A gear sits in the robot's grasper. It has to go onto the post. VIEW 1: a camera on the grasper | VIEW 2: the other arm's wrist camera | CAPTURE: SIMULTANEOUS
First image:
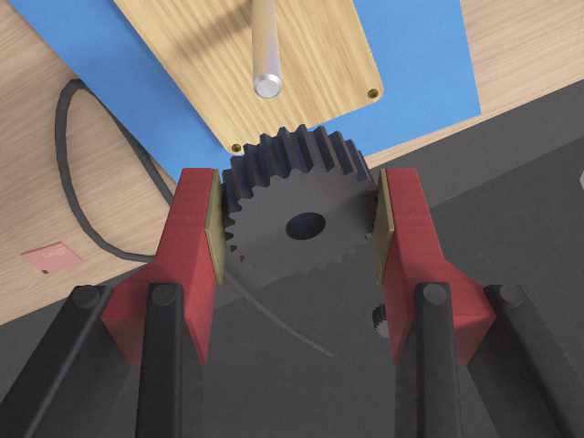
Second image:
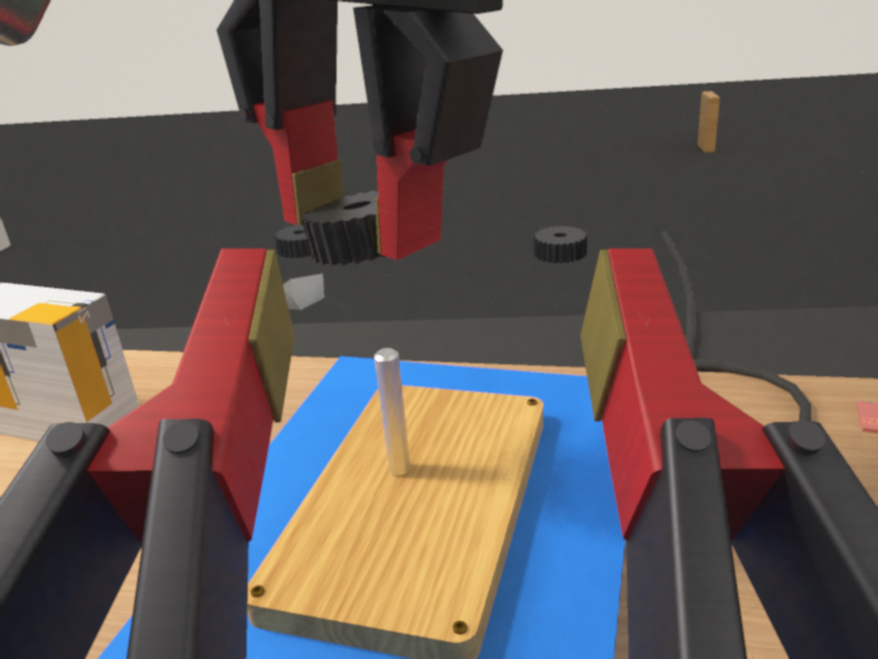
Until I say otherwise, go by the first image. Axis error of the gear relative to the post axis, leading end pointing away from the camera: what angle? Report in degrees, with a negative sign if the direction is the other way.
1
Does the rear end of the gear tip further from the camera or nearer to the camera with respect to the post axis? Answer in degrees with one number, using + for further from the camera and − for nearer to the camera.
-1
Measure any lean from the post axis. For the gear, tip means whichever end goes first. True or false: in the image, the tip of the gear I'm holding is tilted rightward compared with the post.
False
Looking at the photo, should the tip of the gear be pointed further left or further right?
It should be pointed further right.
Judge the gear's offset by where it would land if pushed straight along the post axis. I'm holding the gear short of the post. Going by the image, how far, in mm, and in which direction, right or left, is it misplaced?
5.6 mm, right
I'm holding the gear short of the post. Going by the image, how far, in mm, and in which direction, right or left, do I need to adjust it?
5.6 mm, left
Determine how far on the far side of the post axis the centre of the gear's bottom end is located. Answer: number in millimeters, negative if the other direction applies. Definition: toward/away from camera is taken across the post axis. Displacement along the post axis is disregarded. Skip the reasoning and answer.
2.4
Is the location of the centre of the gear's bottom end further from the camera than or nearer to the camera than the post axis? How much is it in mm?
2.4 mm further
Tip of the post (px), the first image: [267, 88]
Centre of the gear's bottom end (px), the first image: [293, 185]
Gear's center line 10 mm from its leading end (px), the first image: [301, 211]
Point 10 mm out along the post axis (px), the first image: [268, 107]
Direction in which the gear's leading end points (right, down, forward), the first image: [-0.21, -0.73, 0.65]
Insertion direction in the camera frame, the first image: [-0.08, -0.76, 0.65]
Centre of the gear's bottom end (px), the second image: [366, 245]
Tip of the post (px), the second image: [385, 352]
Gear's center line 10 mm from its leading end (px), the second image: [360, 219]
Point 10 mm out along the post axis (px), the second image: [383, 329]
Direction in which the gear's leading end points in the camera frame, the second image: [0.19, 0.90, 0.39]
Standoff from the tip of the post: 42.4 mm
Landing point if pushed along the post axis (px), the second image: [379, 346]
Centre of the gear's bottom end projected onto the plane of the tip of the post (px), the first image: [285, 93]
